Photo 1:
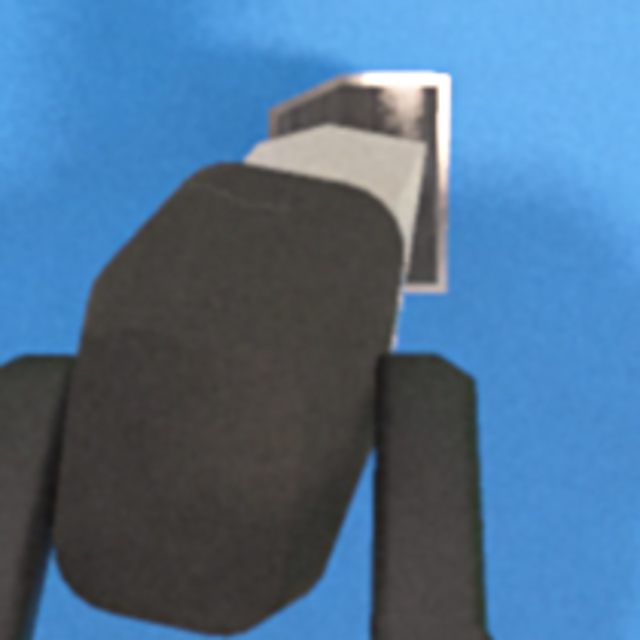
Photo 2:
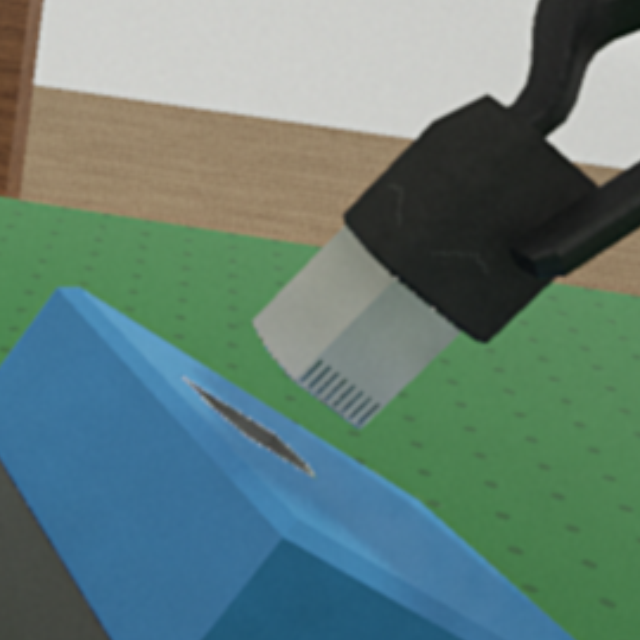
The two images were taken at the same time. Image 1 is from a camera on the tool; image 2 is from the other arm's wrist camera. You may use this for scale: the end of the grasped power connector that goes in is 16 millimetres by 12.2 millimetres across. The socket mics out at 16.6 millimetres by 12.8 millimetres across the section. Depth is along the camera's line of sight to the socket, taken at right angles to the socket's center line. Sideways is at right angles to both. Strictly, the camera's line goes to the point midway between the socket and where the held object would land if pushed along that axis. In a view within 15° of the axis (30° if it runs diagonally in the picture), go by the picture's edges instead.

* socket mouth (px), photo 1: (358, 185)
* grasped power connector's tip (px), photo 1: (330, 229)
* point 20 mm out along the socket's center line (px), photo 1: (350, 275)
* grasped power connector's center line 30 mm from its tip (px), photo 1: (217, 415)
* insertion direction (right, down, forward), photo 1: [-0.03, -0.16, 0.99]
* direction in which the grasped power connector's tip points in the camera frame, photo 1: [0.13, -0.18, 0.98]
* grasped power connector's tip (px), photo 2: (310, 380)
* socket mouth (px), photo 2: (254, 431)
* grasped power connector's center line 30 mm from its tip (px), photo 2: (496, 196)
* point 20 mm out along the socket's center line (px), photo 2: (355, 300)
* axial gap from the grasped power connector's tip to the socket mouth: 9.1 mm
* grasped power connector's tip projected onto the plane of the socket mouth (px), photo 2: (264, 440)
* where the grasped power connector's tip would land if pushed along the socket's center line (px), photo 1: (335, 191)

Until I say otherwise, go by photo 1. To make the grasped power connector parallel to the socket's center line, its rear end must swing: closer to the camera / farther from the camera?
closer

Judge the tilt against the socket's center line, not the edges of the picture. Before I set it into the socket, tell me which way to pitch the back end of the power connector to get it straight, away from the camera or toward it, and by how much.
Toward the camera by 2°

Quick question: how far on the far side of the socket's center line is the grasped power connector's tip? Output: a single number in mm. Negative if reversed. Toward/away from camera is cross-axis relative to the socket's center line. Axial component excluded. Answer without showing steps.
0.7

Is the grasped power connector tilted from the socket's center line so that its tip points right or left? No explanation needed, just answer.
right

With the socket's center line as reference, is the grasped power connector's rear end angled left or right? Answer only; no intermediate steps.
left

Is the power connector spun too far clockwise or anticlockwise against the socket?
clockwise

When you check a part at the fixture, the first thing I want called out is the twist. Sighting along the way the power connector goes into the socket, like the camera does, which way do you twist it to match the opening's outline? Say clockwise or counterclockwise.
counterclockwise

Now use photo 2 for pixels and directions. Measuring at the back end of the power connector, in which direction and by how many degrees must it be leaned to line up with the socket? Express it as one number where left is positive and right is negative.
+7°

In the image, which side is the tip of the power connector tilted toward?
Left

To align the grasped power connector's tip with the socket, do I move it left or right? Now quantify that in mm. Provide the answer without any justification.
left, 1.6 mm

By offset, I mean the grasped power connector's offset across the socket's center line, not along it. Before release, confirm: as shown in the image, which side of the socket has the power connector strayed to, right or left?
Right
